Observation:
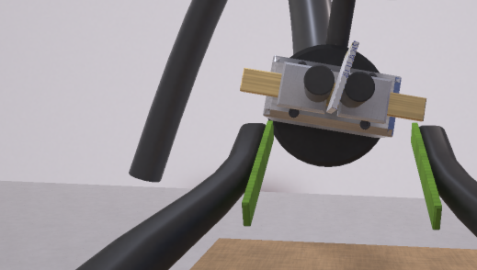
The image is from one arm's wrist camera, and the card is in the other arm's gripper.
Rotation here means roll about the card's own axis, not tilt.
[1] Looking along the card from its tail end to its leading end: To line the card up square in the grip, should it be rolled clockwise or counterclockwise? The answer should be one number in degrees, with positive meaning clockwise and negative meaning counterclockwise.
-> 9
